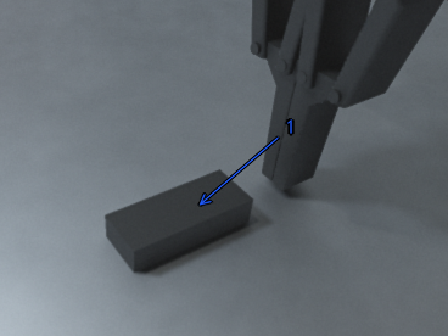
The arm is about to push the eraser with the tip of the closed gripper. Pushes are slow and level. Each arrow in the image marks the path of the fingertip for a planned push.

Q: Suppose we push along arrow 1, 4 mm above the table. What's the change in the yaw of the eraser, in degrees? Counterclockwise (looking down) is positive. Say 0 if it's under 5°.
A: 0
